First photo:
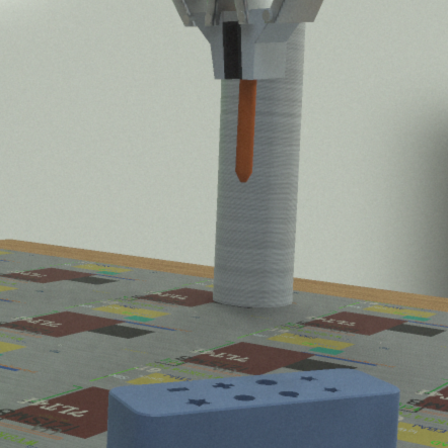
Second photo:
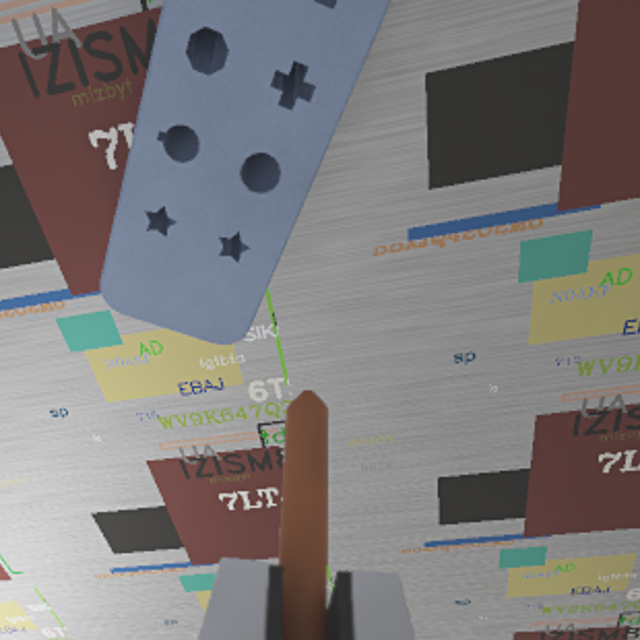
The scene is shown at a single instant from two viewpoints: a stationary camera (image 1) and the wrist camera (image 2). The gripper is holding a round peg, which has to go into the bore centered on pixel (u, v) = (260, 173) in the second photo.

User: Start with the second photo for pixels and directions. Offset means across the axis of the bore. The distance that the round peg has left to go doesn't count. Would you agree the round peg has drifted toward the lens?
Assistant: Yes
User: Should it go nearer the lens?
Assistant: No
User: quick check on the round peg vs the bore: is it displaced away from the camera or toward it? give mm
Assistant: toward the camera, 8 mm
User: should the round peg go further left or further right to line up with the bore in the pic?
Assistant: further left
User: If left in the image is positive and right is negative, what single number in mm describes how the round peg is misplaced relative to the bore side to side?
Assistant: -13 mm
